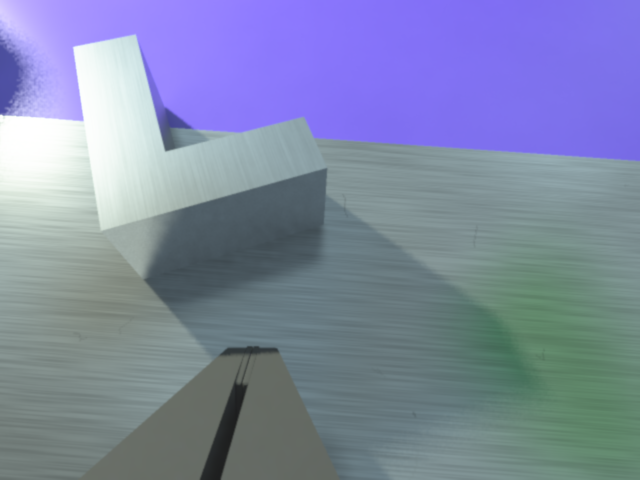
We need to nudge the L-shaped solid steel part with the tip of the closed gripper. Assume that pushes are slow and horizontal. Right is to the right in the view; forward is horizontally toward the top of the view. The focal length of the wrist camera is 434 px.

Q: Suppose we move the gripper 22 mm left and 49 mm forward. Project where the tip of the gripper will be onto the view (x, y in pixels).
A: (201, 228)

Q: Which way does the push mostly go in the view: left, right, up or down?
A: up

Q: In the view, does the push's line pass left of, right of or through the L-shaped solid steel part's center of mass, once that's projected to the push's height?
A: Through it

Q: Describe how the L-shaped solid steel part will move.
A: It slides along with almost no turn.

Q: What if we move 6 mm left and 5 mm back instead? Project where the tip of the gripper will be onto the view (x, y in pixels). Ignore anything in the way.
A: (231, 389)
